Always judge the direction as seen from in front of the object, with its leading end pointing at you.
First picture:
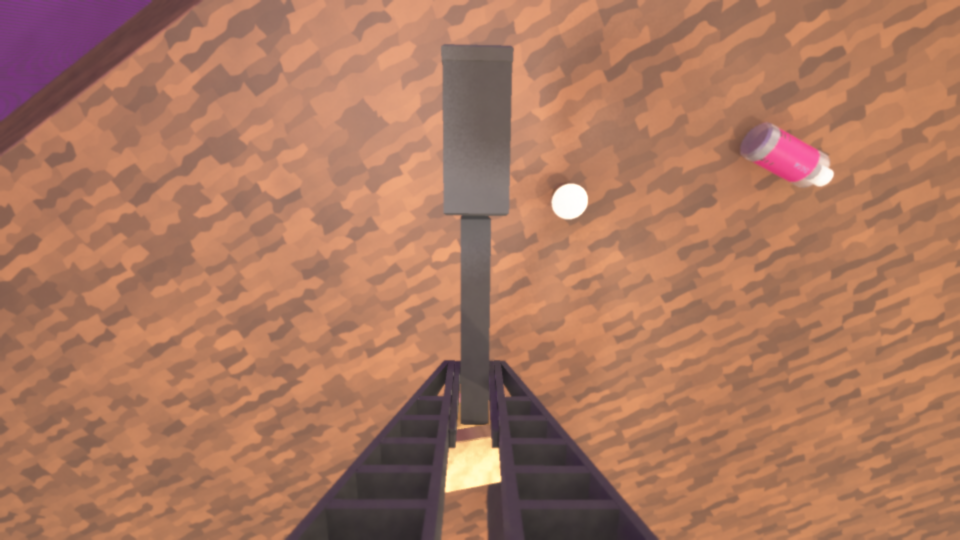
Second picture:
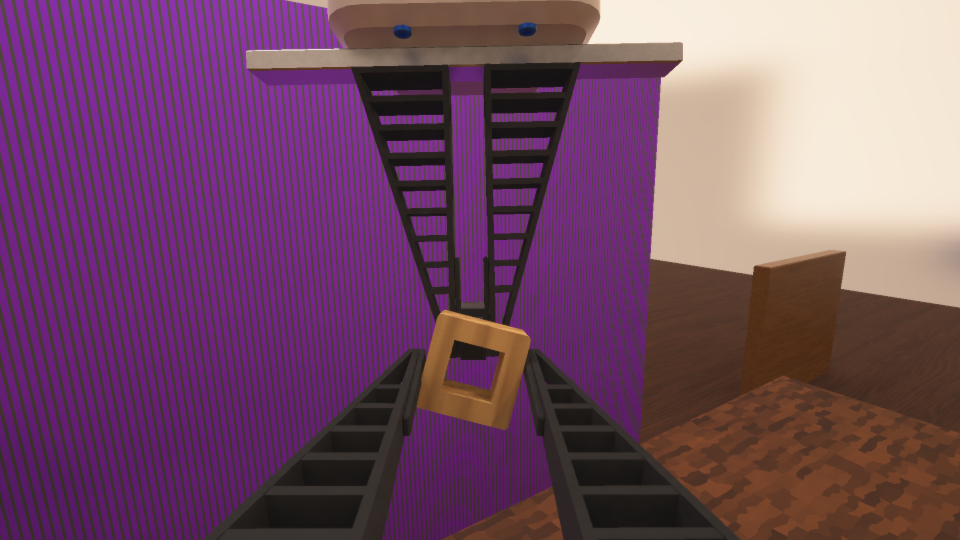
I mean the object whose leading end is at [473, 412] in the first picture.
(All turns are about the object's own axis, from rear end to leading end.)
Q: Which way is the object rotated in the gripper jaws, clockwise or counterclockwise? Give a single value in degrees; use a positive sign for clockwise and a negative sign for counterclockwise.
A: -14.3
